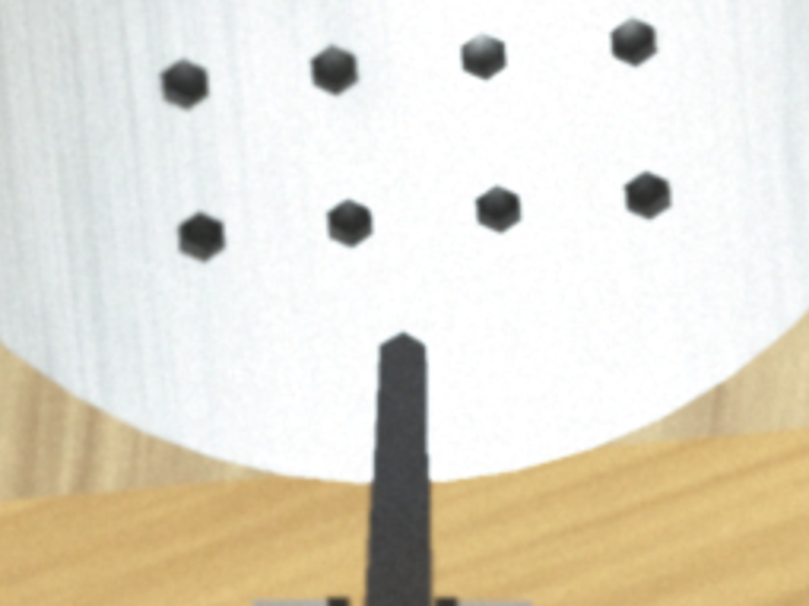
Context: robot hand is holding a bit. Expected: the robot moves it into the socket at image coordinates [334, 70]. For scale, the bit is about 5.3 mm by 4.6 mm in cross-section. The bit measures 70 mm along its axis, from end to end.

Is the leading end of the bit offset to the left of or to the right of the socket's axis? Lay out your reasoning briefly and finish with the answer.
Leading end at x=403, y=357, socket at x=334, y=70
Gap along the axis ≈ 28.2 mm
Pushed straight in, it lands at x=397, y=207
Its miss has a component of 63.8 px to the right
Scale that way ≈ 9.47 px/mm
Offset = 63.8 / 9.47 = 6.7 mm
Answer: right

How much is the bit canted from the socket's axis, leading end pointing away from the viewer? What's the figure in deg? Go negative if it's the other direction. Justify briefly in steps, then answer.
If it were straight, the bit would be seen about 30° from end-on
It's seen about 23° from end-on
Its back end leans 30 - 23 = 7° toward the viewer, so its leading end points away from the viewer
Answer: 7

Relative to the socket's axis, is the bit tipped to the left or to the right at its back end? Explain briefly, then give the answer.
Leading end at x=403, y=357
30 mm back along its center line: x=400, y=536
If it were straight, that would be at x=412, y=592
The difference has a component of 12.1 px to the left
At about 13.88 px/mm, that's 12.1 / 13.88 = 0.9 mm
Its back end leans asin(0.9 / 30) = 2° that way, so its leading end points to the right
Answer: left

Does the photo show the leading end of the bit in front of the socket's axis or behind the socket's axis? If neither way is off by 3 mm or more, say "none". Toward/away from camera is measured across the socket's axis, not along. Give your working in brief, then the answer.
Leading end at x=403, y=357, socket at x=334, y=70
Gap along the axis ≈ 28.2 mm
Pushed straight in, it lands at x=397, y=207
Its miss has a component of 136.4 px away from the viewer
Scale that way ≈ 9.23 px/mm
Offset = 136.4 / 9.23 = 14.8 mm
Answer: behind
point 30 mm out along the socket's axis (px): x=327, y=206
